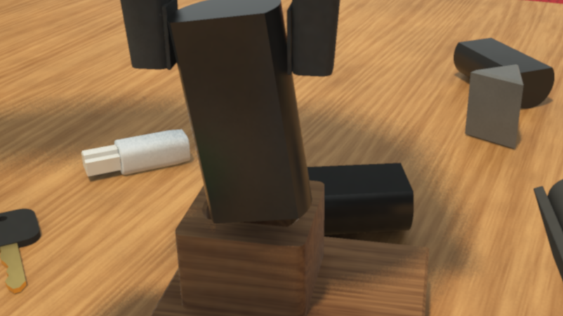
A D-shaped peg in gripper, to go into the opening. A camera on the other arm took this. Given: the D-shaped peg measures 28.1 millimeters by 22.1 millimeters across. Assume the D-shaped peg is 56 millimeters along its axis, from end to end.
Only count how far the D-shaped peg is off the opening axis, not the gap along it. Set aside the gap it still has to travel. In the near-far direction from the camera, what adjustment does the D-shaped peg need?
Move it farther from the camera.

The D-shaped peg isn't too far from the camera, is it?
No, it isn't.

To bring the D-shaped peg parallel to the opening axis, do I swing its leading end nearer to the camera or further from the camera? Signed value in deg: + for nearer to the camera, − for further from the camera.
-2

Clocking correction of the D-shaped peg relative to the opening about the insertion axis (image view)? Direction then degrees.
CW 4 deg

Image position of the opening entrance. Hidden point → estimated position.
[253, 206]

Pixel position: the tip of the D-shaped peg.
[261, 205]

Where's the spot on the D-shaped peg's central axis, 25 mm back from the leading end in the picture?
[245, 123]

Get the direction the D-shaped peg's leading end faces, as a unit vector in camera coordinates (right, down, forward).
[0.14, 0.91, 0.40]

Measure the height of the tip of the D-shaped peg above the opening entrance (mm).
9.2 mm

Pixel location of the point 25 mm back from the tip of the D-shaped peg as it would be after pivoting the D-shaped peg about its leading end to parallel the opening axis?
[258, 123]

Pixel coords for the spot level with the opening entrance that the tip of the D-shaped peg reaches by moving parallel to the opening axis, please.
[262, 234]
